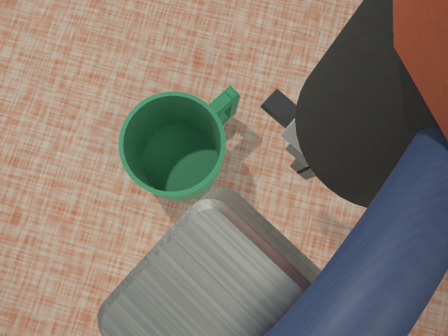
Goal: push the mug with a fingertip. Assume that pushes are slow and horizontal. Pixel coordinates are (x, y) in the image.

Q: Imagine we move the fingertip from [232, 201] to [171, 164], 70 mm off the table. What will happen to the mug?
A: It slides, and turns clockwise by about 15° (seen from above).
